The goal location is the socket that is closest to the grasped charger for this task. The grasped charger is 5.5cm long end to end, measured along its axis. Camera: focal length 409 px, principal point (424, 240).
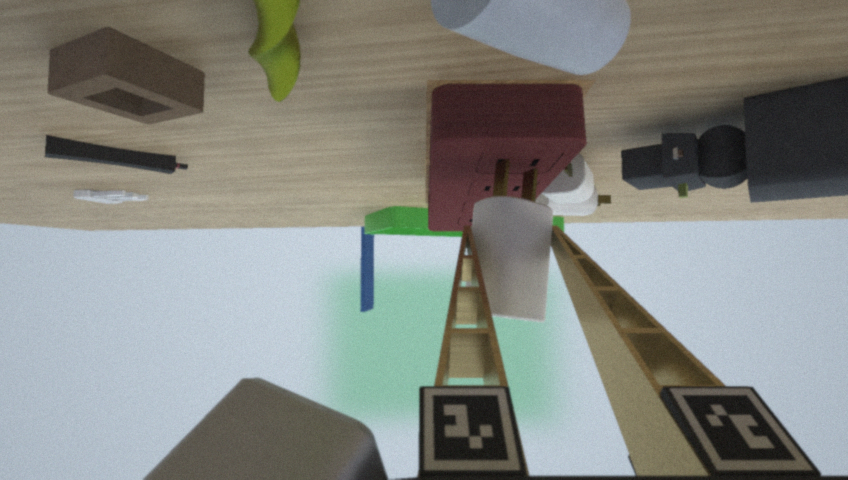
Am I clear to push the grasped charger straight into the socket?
No. Tilt the grasped charger's tail end 7° right, pivoting on its tip. Twist it 26° counterclockwise, as seen from its tail end. Then push it straight in.
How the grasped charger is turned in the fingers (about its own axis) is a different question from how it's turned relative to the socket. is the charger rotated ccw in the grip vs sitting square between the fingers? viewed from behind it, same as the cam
no
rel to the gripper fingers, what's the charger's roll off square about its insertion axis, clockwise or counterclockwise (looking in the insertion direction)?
clockwise
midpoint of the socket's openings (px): (517, 162)
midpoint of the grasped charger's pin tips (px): (517, 165)
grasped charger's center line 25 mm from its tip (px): (510, 232)
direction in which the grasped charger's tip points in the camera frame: [0.12, -0.98, 0.17]
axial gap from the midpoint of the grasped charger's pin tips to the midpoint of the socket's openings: 1.0 mm
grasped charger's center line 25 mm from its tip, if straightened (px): (520, 232)
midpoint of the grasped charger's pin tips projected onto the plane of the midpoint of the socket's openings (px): (516, 162)
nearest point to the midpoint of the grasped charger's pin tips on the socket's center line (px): (517, 165)
